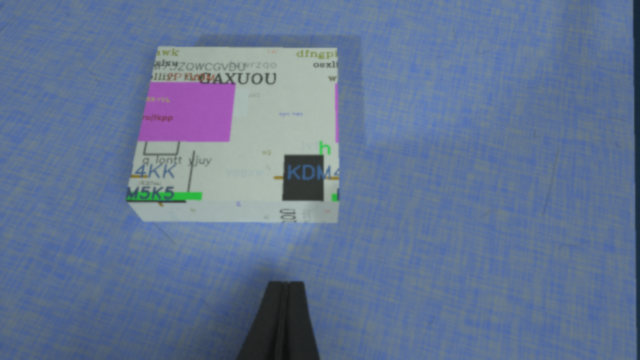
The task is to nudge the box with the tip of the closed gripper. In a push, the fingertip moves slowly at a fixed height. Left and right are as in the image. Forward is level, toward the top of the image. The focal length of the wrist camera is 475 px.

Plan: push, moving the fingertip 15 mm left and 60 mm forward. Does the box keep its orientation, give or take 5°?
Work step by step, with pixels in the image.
The push goes from (286, 307) to (252, 154).
In the image, it goes mostly up.
The center of mass is at (244, 131).
The push's line passes through the center of mass.
Pushing up, through the center of mass, slides it with almost no turn.
Answer: Yes

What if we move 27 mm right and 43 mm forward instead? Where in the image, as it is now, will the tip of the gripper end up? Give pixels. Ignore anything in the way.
(360, 194)
